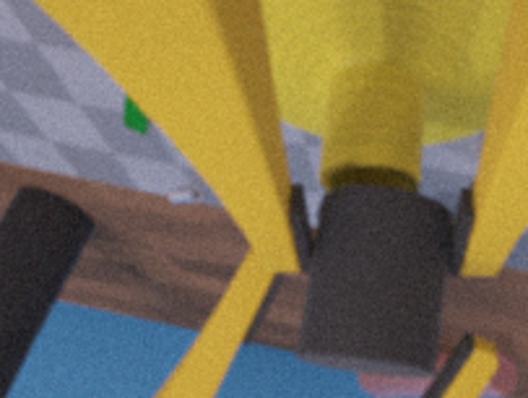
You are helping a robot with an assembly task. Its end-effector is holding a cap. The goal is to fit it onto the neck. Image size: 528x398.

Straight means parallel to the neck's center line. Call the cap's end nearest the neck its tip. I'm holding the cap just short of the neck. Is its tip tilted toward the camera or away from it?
Toward the camera.
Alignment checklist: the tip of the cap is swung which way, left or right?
right
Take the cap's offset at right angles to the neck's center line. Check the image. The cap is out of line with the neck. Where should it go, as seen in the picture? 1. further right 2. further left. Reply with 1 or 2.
2
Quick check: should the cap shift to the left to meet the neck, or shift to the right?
It should shift to the left.
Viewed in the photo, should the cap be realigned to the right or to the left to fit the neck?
Left
